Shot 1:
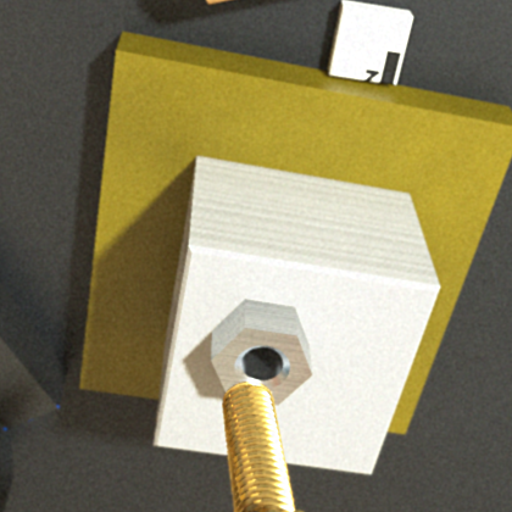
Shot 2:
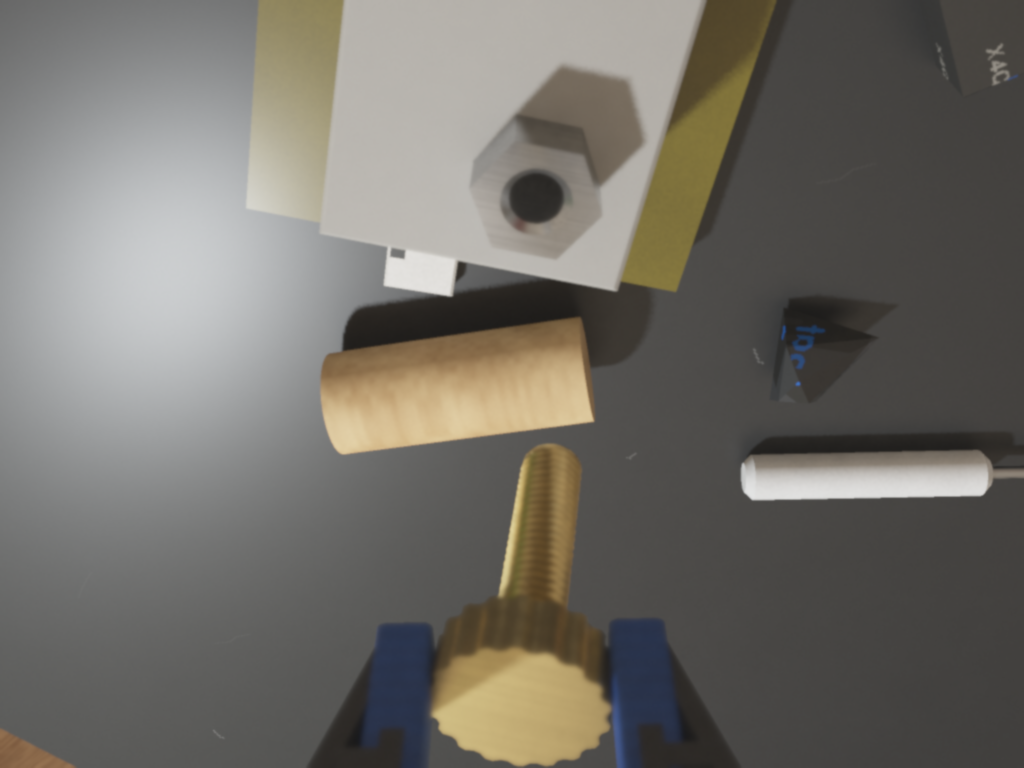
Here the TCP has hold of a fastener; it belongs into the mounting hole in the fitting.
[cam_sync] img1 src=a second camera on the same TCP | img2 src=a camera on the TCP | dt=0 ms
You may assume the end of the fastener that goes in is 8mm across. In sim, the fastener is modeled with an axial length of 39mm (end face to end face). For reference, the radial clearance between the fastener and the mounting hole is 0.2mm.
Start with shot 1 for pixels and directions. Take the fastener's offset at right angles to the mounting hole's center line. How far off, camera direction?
21.0 mm too close to the camera.
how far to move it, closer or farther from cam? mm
farther, 21.0 mm
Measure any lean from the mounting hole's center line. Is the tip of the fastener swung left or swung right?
It's swung left.
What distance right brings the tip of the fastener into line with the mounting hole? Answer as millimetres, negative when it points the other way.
2.6
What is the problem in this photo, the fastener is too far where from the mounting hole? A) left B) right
A
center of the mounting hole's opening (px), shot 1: [262, 368]
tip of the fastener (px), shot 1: [247, 400]
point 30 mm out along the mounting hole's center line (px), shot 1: [265, 475]
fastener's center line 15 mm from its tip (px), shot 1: [258, 469]
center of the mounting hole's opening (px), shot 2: [536, 202]
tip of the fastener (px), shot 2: [552, 465]
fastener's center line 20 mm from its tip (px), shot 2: [536, 575]
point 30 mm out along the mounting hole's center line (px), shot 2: [533, 308]
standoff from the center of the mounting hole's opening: 35.5 mm
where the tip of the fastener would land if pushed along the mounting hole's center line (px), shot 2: [552, 322]
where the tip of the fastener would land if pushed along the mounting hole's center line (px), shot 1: [246, 276]
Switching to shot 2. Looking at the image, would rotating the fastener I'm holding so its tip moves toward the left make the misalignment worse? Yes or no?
No
